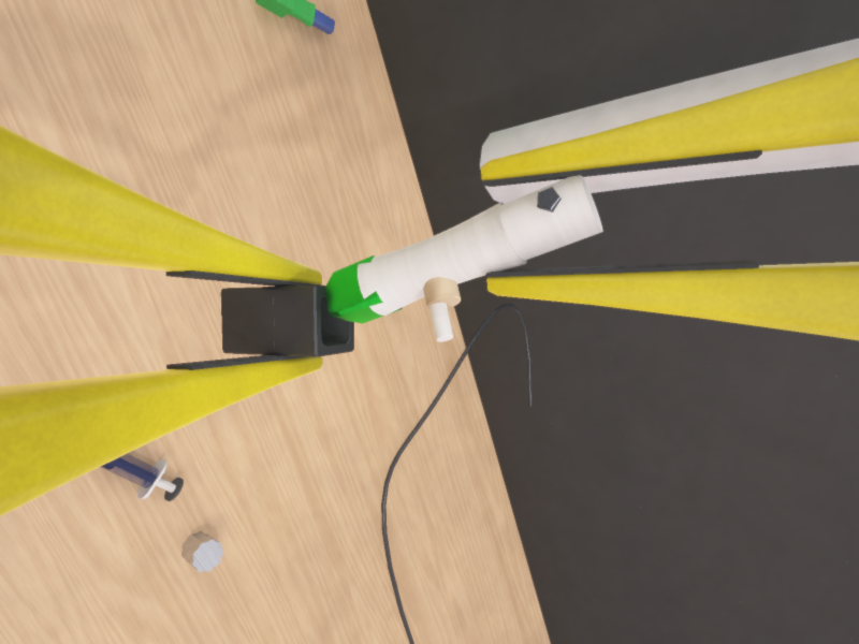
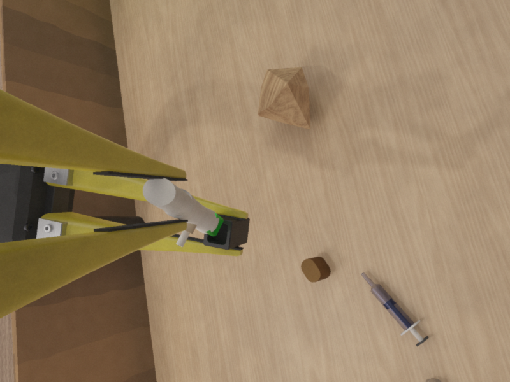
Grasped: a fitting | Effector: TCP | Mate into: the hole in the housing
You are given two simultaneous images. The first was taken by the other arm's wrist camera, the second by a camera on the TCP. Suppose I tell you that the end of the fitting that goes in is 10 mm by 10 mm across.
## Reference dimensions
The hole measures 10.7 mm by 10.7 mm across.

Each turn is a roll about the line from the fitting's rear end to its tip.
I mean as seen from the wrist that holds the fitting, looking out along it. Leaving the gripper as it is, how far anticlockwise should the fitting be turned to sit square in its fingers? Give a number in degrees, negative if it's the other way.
23.0
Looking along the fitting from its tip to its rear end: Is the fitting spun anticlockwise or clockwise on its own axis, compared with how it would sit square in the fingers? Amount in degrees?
Anticlockwise, 23.0°
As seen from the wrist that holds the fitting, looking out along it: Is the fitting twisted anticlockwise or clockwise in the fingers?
Clockwise
